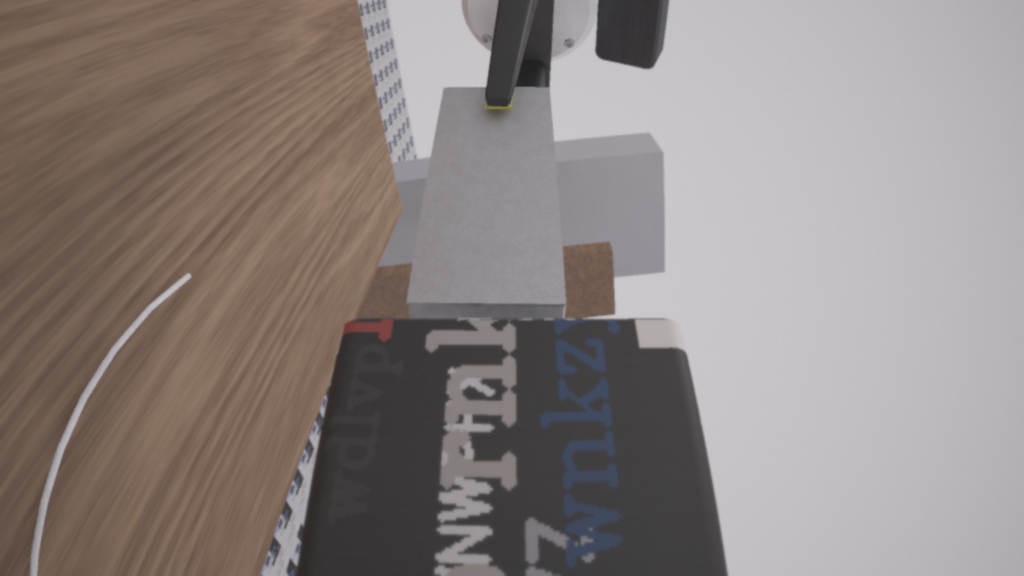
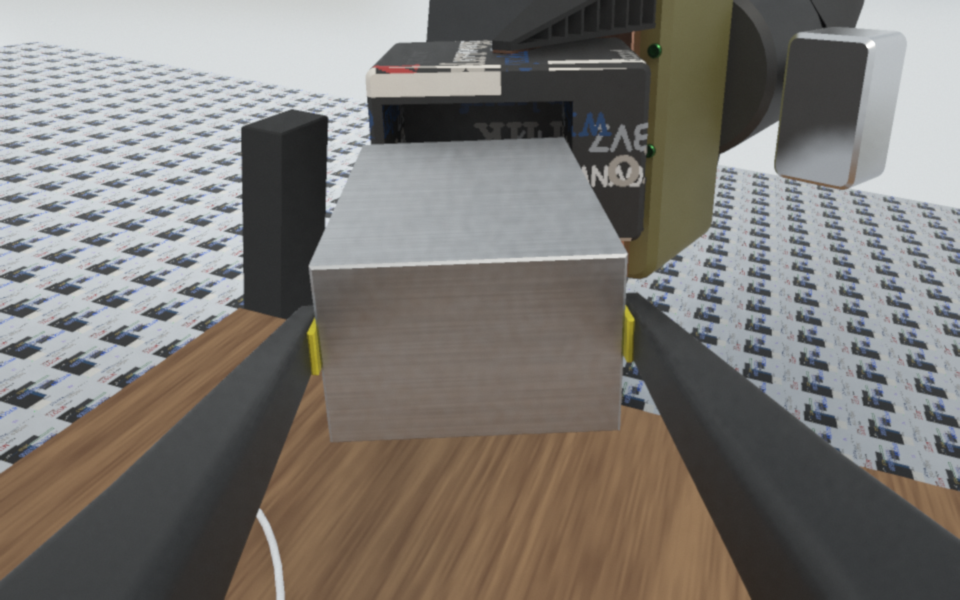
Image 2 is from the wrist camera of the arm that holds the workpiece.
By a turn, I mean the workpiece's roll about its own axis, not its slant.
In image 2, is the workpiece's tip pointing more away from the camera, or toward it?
away
